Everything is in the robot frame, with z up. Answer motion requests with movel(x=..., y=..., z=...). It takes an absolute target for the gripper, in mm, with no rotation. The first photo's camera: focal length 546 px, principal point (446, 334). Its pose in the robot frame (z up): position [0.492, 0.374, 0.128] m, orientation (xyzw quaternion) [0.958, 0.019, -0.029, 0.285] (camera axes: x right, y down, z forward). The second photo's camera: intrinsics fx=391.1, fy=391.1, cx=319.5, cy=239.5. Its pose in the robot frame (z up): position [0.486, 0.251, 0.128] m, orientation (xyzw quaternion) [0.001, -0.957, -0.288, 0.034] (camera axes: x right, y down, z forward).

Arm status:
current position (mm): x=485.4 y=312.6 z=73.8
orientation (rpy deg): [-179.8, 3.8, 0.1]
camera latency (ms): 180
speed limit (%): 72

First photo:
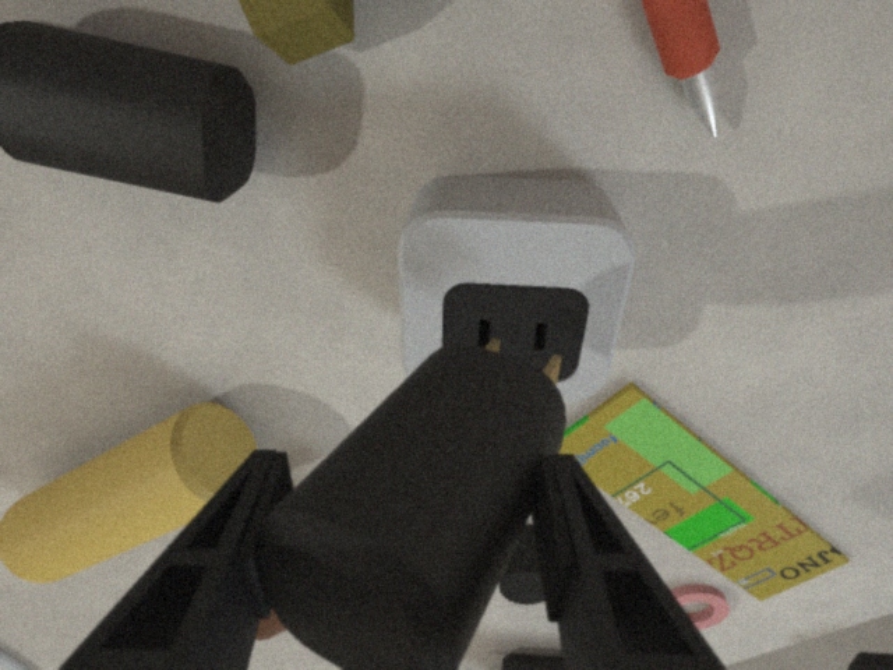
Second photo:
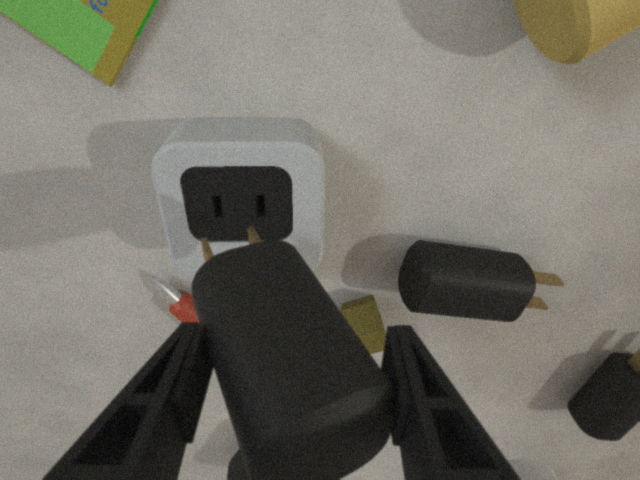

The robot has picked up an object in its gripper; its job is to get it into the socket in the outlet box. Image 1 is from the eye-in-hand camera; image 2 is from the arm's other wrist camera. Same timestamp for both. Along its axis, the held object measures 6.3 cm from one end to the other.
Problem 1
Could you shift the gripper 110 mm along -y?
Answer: movel(x=485.4, y=202.6, z=73.8)
